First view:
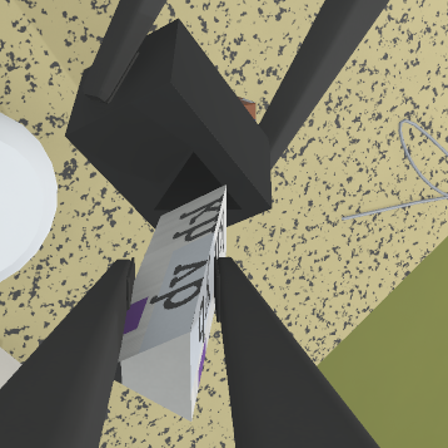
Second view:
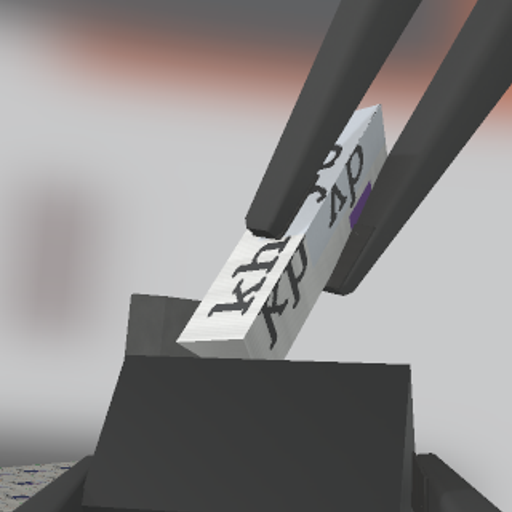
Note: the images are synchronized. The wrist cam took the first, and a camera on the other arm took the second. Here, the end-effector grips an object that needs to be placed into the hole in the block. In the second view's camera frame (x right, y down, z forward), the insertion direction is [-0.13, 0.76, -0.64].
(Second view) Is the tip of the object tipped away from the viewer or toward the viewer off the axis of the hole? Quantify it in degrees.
11.3° away
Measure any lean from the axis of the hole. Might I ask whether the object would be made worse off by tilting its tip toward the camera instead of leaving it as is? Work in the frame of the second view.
No
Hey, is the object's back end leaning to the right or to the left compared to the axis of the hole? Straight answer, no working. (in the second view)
Right
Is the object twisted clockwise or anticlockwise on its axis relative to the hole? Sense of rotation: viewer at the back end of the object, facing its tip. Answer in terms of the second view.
Clockwise
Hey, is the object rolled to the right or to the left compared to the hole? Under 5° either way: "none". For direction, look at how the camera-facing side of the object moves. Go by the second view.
Left
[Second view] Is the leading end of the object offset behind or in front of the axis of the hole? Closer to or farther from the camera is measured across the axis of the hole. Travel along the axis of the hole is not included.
In front
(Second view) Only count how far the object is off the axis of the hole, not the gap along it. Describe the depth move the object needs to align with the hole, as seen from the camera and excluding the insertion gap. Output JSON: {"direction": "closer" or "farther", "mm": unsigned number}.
{"direction": "farther", "mm": 0.9}
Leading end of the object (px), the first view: (204, 218)
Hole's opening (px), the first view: (196, 191)
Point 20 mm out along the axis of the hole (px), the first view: (192, 252)
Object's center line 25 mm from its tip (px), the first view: (188, 273)
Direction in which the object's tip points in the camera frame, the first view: [0.11, -0.37, 0.92]
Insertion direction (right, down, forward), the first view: [0.03, -0.65, 0.76]
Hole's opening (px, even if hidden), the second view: (230, 405)
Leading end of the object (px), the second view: (227, 359)
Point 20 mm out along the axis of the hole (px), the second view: (250, 314)
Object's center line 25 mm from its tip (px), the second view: (290, 252)
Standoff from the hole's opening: 8.5 mm
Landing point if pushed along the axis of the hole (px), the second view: (218, 400)
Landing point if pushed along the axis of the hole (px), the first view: (205, 193)
